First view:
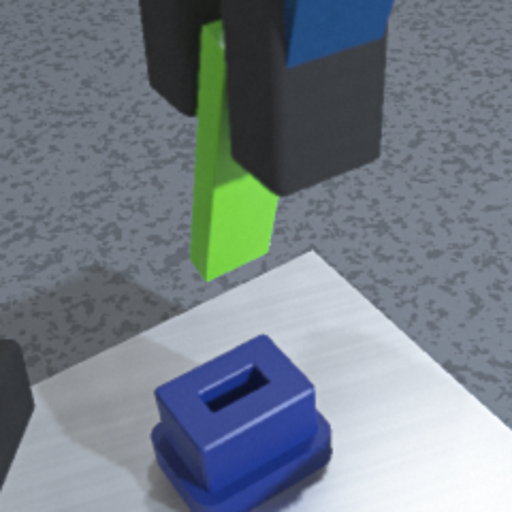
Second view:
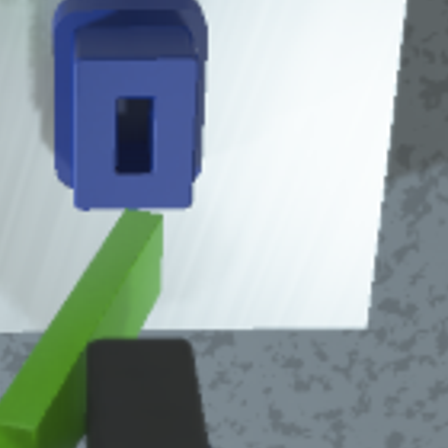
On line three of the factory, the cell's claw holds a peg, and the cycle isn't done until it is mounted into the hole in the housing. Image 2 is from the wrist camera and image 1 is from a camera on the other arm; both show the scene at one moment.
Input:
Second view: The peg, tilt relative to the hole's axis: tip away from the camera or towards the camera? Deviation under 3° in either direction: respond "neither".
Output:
away
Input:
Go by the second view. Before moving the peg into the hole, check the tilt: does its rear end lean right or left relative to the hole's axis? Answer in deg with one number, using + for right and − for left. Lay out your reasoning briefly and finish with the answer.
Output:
Tip at [143, 250]
30 mm back along its center line: [45, 415]
If it were straight, that would be at [170, 428]
The difference has a component of 121.7 px left
At about 12.36 px/mm, that's 121.7 / 12.36 = 9.8 mm
Its rear end leans asin(9.8 / 30) = 19° that way, so its tip points right
=> -19
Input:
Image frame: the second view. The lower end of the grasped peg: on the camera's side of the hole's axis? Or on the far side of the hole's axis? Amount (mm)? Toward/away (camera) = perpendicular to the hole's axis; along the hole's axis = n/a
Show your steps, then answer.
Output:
The second view: tip at [143, 250], hole at [135, 136]
The first view: tip at [228, 256], hole at [234, 387]
Let g be the gap along the axis, d the offset away from the second view's camera, and s the offset to the right in the second view
s ≈ -1.0 mm
In the second view it looks 11.2 mm out along the axis: 0.41 g + 0.91 d + 0.01 s = 11.2
In the first view it looks 16.0 mm out along the axis: 0.66 g + 0.42 d + 0.62 s = 16.0
Solving: g = 24.3 mm, d = 1.4 mm
=> 1.4 mm to the far side
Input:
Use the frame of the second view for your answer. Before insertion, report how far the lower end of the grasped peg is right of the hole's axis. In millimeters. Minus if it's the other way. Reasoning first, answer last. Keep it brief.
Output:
Tip at [143, 250], hole at [135, 136]
Gap along the axis ≈ 24.0 mm
Pushed straight in, it lands at [128, 150]
Its miss has a component of 8.8 px left
Scale that way ≈ 8.86 px/mm
Offset = 8.8 / 8.86 = 1.0 mm
=> -1.0
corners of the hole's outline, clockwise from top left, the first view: [197, 393], [253, 364], [269, 381], [213, 412]
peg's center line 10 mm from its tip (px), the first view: [234, 208]
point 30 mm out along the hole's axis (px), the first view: [208, 220]
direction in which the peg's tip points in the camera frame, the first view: [-0.15, 0.50, 0.86]
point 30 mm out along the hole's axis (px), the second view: [156, 265]
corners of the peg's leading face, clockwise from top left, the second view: [125, 207], [164, 212], [161, 293], [123, 287]
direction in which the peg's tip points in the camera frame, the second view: [0.34, -0.47, 0.82]
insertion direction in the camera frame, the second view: [0.01, -0.50, 0.87]
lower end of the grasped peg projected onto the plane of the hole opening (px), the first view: [246, 385]
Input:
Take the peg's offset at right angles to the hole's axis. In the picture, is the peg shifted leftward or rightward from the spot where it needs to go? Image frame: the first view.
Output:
It's shifted rightward.
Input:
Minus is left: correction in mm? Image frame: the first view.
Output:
-1.8 mm
